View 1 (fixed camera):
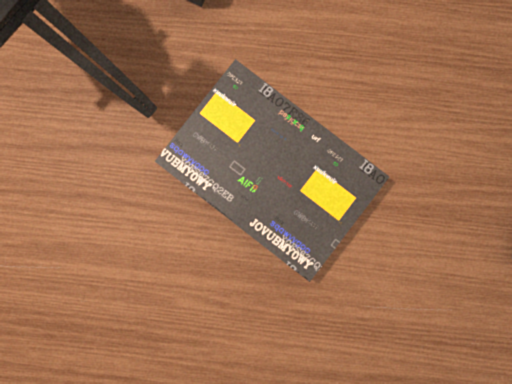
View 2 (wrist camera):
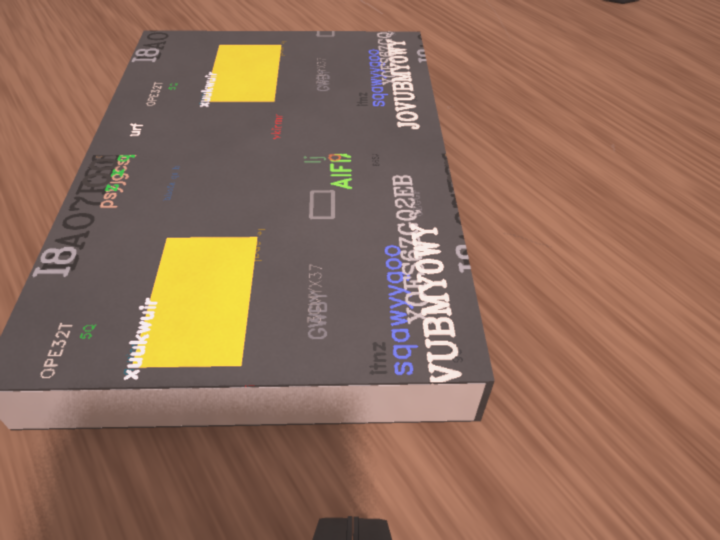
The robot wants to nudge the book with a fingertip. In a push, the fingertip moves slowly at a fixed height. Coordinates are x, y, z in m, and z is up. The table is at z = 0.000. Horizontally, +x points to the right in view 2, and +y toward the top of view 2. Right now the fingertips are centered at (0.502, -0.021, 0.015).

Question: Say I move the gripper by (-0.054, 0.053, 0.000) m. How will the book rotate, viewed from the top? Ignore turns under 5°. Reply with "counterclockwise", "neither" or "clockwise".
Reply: clockwise
